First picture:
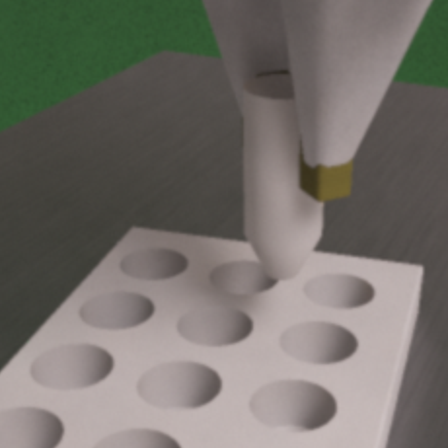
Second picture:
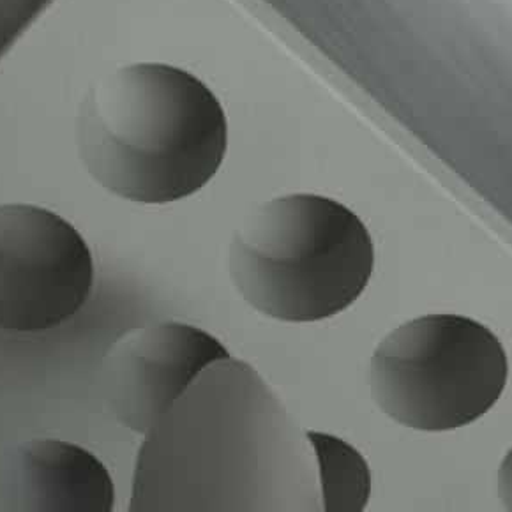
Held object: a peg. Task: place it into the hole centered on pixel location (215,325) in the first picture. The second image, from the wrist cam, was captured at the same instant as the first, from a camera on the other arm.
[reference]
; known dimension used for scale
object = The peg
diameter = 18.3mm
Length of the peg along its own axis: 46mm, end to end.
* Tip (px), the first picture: x=282, y=272
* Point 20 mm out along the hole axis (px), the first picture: x=214, y=255
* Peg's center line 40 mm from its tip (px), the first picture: x=285, y=112
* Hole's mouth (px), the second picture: x=168, y=381
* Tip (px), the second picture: x=227, y=386
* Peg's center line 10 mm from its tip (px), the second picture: x=227, y=465
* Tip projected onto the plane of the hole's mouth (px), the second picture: x=228, y=294
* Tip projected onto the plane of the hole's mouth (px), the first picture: x=280, y=328
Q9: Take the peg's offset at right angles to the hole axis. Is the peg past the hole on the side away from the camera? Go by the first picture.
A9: No
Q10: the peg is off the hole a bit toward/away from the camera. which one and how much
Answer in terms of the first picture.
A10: toward, 0.9 mm
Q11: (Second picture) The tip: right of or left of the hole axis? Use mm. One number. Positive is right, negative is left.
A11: 7.4
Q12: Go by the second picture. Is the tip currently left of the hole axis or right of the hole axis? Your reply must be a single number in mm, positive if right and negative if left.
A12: 7.4
